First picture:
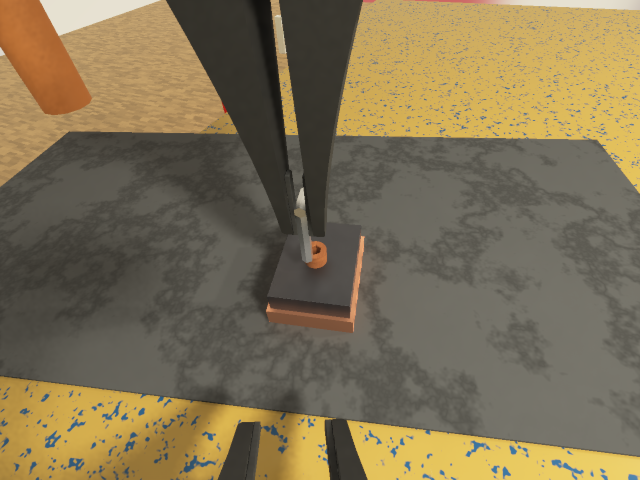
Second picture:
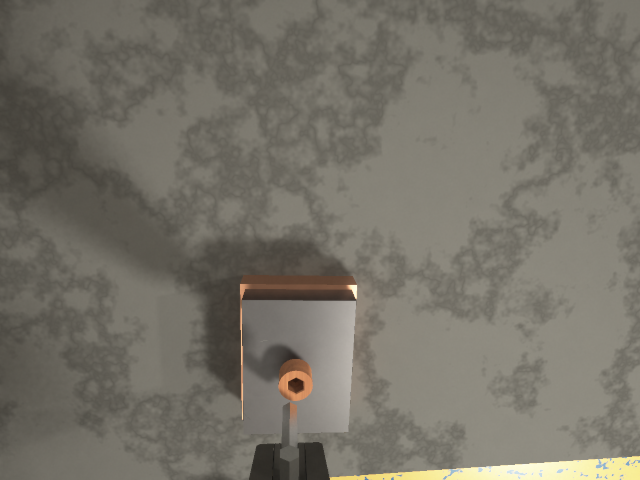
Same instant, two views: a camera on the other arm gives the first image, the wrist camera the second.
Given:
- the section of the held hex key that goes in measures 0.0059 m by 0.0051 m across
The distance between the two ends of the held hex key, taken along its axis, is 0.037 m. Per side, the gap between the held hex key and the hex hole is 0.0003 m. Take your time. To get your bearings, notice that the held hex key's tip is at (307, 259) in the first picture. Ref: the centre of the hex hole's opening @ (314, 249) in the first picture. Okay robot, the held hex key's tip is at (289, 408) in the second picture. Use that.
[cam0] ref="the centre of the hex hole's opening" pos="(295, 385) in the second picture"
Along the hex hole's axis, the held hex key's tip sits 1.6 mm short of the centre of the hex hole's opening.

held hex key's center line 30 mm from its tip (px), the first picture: (302, 215)
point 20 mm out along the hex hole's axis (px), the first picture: (312, 222)
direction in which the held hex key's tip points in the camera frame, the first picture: [0.06, 0.69, 0.72]
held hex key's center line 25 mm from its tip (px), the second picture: (289, 462)
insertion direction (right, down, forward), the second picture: [-0.07, -0.24, 0.97]
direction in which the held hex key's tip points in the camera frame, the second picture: [-0.07, -0.24, 0.97]
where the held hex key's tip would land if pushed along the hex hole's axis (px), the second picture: (289, 405)
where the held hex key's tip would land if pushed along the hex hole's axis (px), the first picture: (308, 261)
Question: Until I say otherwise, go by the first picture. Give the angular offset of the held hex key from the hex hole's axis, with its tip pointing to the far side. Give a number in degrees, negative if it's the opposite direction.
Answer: 0.0
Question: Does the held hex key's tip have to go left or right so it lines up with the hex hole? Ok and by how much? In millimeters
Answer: right, 4.2 mm
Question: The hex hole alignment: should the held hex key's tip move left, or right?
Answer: right
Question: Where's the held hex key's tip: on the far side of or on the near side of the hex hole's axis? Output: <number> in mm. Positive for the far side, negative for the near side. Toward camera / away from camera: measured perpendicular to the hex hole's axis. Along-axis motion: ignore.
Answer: -7.3
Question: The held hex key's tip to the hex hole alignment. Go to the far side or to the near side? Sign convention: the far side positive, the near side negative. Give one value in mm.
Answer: +7.3
